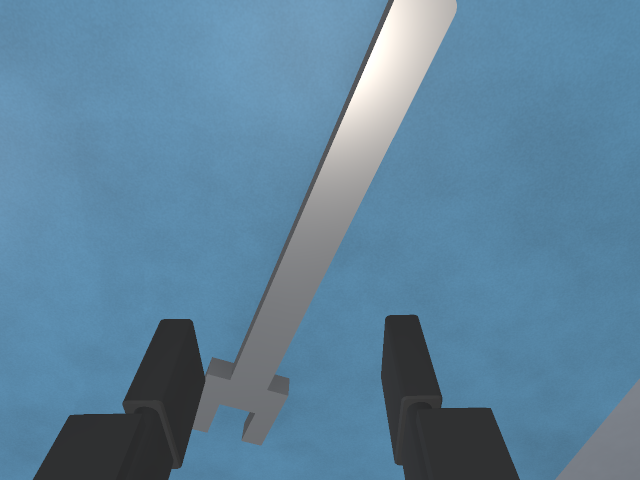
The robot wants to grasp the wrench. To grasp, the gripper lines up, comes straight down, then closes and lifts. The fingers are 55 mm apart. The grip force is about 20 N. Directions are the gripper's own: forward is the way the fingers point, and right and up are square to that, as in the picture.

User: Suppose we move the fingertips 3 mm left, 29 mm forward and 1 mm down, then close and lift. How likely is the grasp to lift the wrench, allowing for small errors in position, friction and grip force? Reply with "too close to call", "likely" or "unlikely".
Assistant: likely

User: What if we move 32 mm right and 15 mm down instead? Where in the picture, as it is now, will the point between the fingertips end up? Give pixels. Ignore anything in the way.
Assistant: [393, 382]

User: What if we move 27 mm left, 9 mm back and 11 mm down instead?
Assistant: [202, 400]
